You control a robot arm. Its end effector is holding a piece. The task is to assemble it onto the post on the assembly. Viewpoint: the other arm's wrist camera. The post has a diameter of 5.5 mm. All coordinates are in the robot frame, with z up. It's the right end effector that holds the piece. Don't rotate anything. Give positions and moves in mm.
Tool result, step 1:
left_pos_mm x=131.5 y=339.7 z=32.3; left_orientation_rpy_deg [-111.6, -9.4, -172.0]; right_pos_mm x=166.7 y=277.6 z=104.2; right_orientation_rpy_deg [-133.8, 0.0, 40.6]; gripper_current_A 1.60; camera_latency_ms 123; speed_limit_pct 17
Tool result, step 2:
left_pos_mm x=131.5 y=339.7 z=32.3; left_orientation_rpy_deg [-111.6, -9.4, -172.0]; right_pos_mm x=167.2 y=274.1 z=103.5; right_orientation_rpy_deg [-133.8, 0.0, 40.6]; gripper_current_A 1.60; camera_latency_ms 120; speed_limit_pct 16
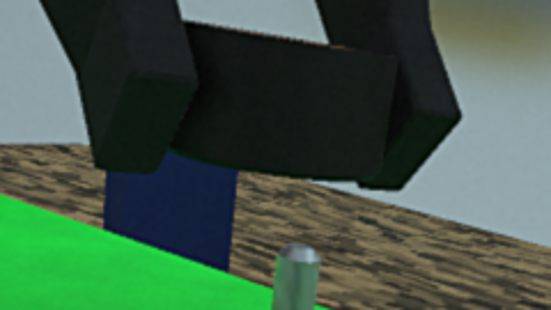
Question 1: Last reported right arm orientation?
[-133.8, 0.0, 40.6]
